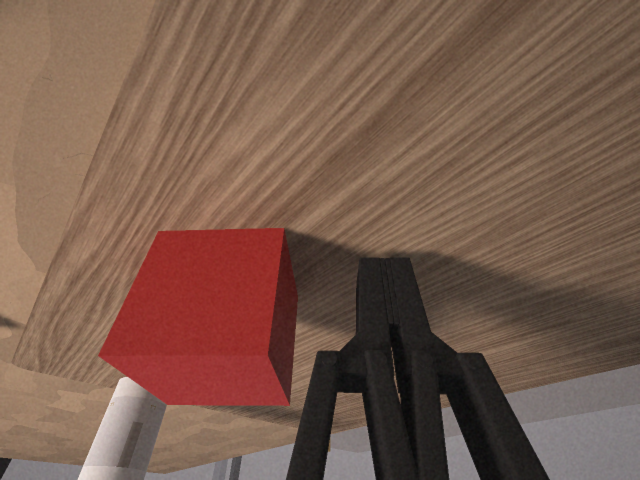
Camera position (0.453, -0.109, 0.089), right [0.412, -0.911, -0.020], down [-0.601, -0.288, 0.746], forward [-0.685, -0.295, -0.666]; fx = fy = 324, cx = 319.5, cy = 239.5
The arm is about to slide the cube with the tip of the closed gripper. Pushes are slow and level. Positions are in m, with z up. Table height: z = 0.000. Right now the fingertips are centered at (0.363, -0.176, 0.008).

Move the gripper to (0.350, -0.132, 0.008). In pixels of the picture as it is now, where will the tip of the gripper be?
(269, 260)

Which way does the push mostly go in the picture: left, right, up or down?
left

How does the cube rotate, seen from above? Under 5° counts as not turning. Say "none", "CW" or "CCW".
CCW
